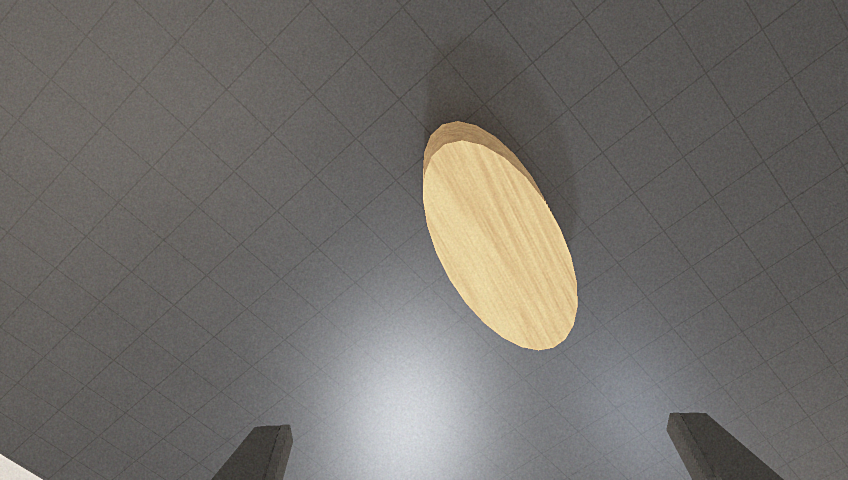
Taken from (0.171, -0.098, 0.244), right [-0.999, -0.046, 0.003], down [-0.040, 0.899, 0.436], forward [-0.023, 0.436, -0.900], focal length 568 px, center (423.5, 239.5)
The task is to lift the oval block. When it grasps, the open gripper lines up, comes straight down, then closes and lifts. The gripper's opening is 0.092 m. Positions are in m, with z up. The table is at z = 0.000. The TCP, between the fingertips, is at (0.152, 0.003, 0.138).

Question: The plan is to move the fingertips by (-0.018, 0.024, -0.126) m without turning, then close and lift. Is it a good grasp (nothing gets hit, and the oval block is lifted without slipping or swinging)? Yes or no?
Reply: Yes

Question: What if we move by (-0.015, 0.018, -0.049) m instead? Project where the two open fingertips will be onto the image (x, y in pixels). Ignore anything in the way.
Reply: (369, 365) and (642, 356)
